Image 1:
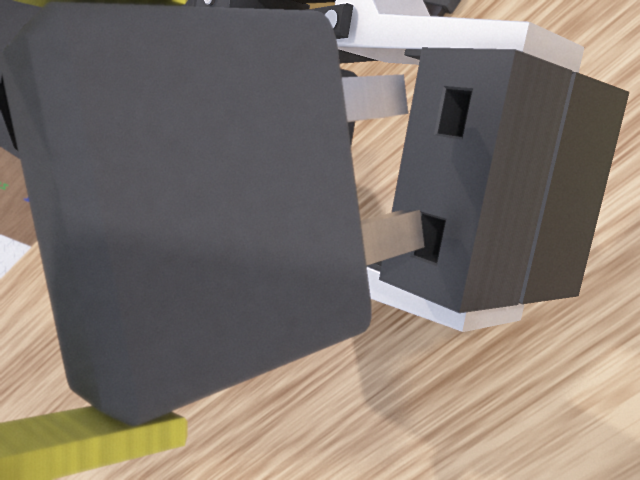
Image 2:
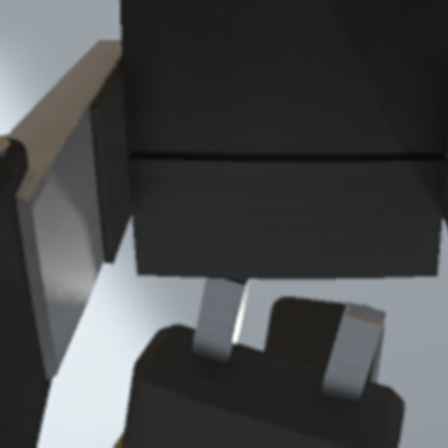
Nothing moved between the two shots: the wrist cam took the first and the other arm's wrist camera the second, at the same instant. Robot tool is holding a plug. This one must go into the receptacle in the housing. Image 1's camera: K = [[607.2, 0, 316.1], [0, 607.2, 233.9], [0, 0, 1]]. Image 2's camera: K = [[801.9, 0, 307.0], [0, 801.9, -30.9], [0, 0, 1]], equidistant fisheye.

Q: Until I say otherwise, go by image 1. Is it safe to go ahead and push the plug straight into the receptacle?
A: Not yet. Tilt the plug's tail end 12° toward the top of the picture, pivoting on its tip. Roll it 13° clockwise, as seen from its tail end. Move the plug 1.7 mm toward the bottom of the picture and 1.4 mm nearer to the camera. Then push it straight in.
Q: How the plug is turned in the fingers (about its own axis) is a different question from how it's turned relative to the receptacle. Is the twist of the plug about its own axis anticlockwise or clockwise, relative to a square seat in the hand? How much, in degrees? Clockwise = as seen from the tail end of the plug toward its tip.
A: Clockwise, 1°
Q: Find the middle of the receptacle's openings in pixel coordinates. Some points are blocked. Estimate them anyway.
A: [440, 176]
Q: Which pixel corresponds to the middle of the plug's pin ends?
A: [407, 162]
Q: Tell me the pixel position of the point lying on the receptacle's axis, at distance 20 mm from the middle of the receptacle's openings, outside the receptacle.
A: [358, 168]
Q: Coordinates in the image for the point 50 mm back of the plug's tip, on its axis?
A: [115, 217]
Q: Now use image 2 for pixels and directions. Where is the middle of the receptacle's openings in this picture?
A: [287, 247]
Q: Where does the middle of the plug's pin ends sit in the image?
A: [297, 292]
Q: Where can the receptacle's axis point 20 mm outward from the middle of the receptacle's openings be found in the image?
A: [287, 350]
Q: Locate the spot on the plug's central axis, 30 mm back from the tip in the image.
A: [261, 428]
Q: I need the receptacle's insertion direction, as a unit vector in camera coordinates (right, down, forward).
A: [0.01, -0.99, -0.17]
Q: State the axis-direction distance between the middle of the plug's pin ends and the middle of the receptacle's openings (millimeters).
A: 7.3 mm
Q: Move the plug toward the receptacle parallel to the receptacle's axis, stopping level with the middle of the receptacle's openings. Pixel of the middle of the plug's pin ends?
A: [297, 252]
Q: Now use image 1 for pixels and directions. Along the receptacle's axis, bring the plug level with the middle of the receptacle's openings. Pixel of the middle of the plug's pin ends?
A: [434, 166]
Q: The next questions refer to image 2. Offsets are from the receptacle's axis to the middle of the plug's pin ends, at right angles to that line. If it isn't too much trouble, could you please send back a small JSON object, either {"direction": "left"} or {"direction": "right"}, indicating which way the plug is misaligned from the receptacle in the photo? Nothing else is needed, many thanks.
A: {"direction": "right"}
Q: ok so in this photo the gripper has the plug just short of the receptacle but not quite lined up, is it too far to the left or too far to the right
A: too far to the right
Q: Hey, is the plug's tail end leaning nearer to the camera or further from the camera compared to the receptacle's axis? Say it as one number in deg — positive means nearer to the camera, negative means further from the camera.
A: 0
